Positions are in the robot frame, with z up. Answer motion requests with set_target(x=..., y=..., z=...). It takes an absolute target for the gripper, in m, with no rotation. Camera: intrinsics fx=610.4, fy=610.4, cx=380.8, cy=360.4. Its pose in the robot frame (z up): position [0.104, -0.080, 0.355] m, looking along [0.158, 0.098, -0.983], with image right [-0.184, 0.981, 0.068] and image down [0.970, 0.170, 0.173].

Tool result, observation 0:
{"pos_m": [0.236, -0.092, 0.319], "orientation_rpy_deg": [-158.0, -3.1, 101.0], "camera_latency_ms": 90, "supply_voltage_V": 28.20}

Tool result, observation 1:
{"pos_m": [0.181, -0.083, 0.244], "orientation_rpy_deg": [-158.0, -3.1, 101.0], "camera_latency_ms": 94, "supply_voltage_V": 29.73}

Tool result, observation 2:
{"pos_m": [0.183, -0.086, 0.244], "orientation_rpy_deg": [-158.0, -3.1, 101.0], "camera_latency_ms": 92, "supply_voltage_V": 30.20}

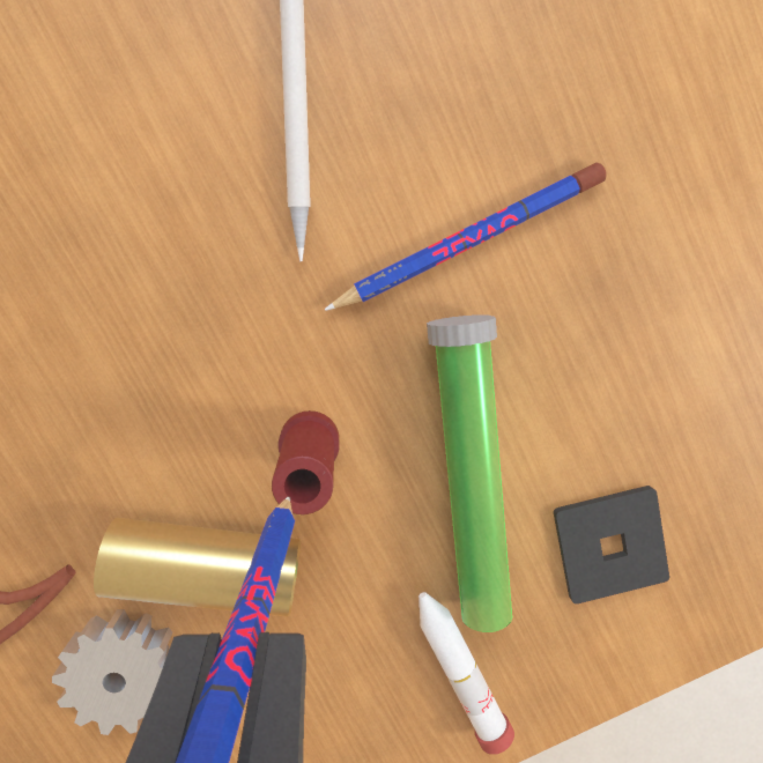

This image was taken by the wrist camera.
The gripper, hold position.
set_target(x=0.183, y=-0.086, z=0.244)
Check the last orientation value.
[-158.0, -3.1, 101.0]
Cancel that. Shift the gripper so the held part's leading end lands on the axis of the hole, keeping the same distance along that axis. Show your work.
Now at [0.183, -0.086, 0.244]
Move by [-0.001, 0.004, 0.000]
x: 0.183 - 0.001 = 0.182
y: -0.086 + 0.004 = -0.082
z: 0.244 + 0.000 = 0.244
Answer: set_target(x=0.182, y=-0.082, z=0.244)
